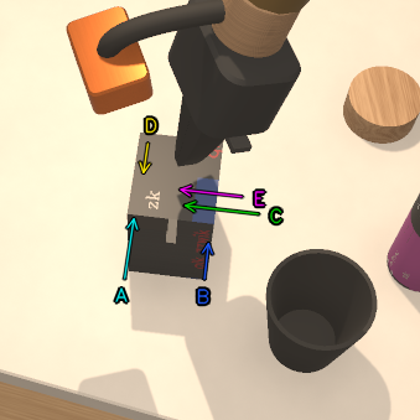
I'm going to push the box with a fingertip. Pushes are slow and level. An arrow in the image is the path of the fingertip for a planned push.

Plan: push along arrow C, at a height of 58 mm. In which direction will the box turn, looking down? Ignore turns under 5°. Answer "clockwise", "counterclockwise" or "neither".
neither
